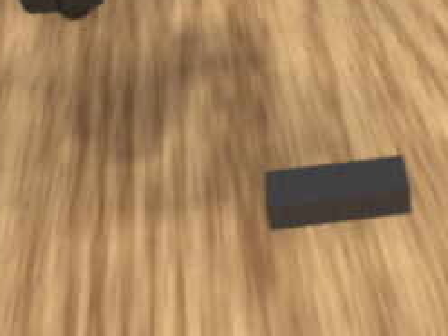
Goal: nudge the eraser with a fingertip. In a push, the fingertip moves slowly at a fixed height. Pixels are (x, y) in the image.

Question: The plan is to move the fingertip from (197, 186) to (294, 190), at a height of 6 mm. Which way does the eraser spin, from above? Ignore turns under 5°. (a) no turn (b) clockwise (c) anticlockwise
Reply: a
